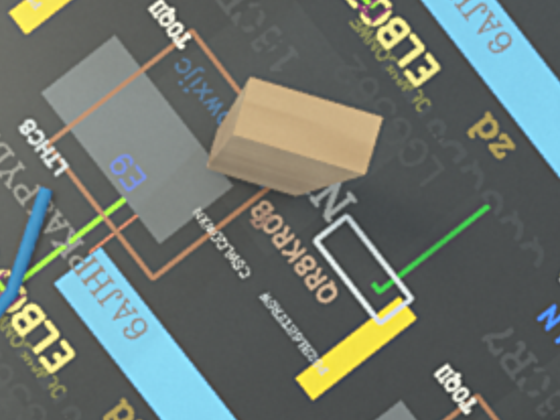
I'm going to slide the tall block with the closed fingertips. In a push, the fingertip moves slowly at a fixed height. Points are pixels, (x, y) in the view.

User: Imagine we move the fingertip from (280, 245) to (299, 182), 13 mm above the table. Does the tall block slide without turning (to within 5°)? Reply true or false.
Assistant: false
